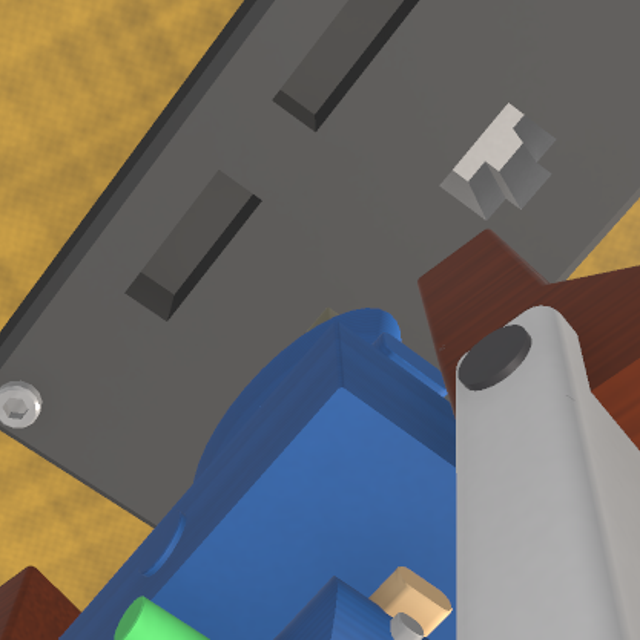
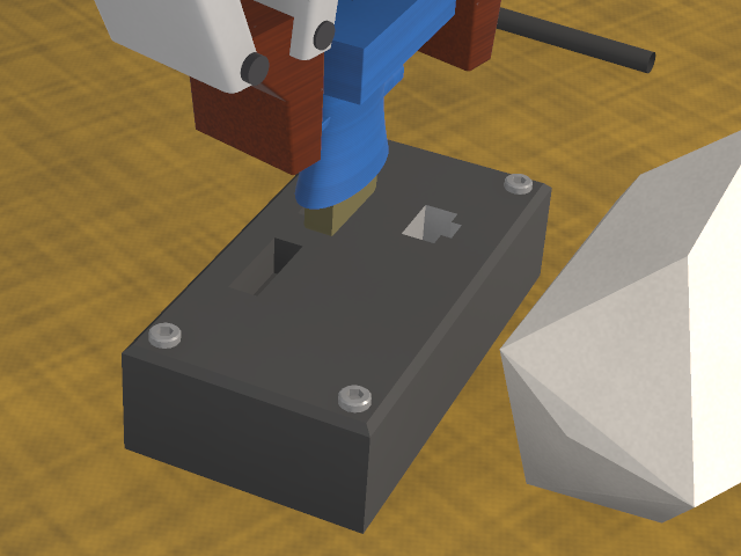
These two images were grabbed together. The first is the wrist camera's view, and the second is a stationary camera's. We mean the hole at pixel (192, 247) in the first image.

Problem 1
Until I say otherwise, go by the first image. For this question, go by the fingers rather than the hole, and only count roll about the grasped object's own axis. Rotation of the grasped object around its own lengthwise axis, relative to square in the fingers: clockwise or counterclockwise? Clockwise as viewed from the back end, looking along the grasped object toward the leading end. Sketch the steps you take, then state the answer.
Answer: Across its leading end, its midline runs from [274, 368] to [314, 396]
Square in the fingers, that would run from [278, 365] to [310, 400]
So it's rolled about 13° counterclockwise
=> counterclockwise
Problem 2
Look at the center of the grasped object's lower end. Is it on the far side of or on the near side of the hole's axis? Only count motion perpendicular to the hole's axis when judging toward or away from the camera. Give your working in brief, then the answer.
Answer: The first image: leading end at [294, 382], hole at [192, 247]
The second image: leading end at [340, 209], hole at [266, 266]
Let g be the gap along the axis, d the offset away from the first image's camera, and s the offset to the right in the first image
s ≈ 12.5 mm
In the first image it looks 10.9 mm out along the axis: 0.36 g + 0.93 d - 0.12 s = 10.9
In the second image it looks 10.4 mm out along the axis: 0.82 g - 0.57 d + 0.04 s = 10.4
Solving: g = 16.8 mm, d = 6.8 mm
=> far side
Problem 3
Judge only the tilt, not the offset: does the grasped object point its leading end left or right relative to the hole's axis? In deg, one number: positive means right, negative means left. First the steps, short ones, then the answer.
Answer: Leading end at [294, 382]
30 mm back along its center line: [293, 561]
If it were straight, that would be at [293, 561]
The difference has a component of 0.4 px right
At about 12.99 px/mm, that's 0.4 / 12.99 = 0.0 mm
Its back end leans asin(0.0 / 30) = 0° that way
=> 0
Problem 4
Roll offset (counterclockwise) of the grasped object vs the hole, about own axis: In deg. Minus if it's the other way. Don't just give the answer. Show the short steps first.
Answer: Across its leading end, its midline runs from [274, 368] to [314, 396]
Matched to the hole, that would run from [273, 369] to [314, 396]
So it's rolled about 1° clockwise
=> -1
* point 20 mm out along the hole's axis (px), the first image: [174, 319]
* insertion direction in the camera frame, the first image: [0.02, -0.31, 0.95]
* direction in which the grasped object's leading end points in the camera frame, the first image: [0.02, -0.31, 0.95]
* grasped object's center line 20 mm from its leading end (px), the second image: [346, 111]
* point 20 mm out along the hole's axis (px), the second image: [268, 174]
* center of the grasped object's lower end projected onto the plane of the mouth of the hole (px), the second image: [336, 287]
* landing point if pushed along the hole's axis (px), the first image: [294, 315]
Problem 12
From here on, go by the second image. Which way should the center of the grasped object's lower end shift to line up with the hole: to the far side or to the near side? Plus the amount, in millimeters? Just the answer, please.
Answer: far side, 5.8 mm
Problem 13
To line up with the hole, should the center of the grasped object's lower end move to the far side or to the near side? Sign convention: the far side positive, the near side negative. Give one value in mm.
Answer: 5.8
